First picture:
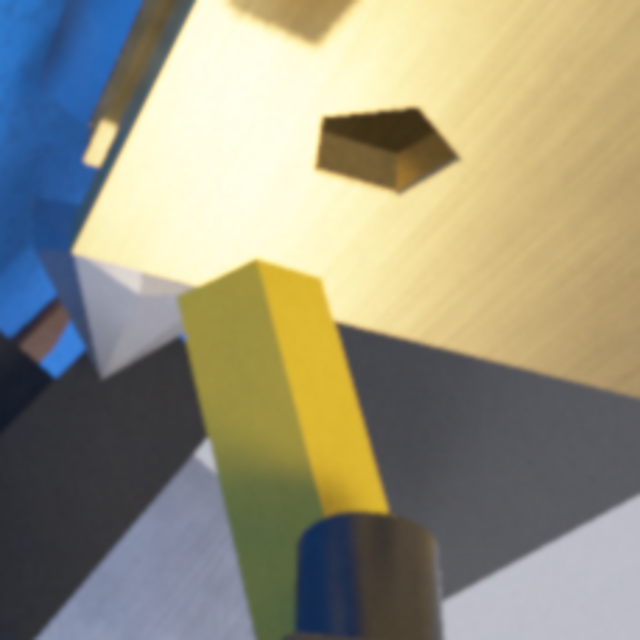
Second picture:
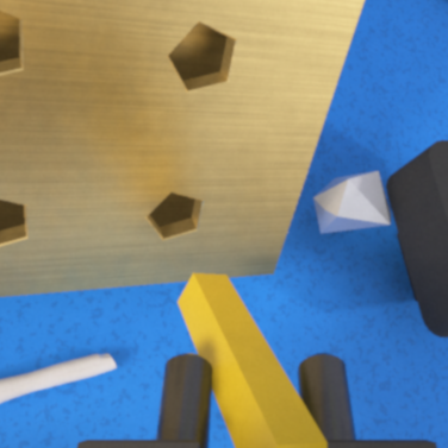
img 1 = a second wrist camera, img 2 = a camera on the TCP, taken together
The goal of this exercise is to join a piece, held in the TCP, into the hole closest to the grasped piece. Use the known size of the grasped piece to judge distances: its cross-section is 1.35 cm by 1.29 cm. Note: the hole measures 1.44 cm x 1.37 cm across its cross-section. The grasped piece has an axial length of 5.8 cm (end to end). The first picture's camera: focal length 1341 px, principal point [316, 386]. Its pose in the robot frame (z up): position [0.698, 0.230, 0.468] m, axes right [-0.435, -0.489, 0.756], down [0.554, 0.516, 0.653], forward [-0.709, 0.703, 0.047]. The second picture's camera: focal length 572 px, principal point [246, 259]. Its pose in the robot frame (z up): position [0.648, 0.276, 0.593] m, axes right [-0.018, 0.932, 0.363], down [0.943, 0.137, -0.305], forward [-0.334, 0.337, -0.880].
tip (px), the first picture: [247, 299]
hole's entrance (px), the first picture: [382, 151]
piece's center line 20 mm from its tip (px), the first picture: [297, 498]
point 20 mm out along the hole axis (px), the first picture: [374, 332]
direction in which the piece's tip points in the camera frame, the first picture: [-0.24, -0.88, 0.42]
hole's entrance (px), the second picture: [176, 216]
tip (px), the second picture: [205, 295]
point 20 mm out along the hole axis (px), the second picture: [199, 270]
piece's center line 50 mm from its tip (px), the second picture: [275, 435]
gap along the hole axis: 17.4 mm
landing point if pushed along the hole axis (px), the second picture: [186, 249]
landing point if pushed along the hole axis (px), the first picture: [261, 144]
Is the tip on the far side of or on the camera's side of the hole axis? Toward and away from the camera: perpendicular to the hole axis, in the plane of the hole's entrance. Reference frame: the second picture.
far side
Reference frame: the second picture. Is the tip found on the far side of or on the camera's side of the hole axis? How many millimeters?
far side, 11.7 mm
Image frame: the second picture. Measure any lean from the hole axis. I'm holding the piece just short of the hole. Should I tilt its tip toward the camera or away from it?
Toward the camera.
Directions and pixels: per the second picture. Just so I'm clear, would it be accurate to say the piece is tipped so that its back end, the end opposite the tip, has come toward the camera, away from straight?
Yes
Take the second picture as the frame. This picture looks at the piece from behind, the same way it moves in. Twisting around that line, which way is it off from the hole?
Counterclockwise.
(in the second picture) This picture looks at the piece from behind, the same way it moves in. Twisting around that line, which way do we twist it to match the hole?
Clockwise.
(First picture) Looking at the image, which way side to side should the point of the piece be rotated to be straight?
Right
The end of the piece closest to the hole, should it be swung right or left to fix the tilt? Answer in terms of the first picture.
It should be swung right.
